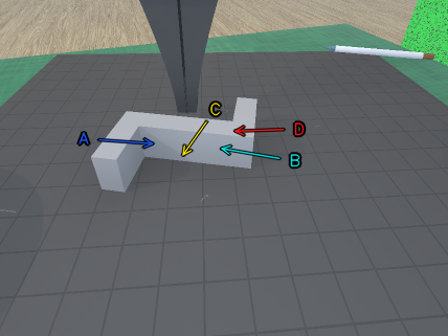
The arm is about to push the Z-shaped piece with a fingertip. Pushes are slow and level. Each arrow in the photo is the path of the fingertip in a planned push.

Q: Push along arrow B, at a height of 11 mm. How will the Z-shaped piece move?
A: It slides along with almost no turn.
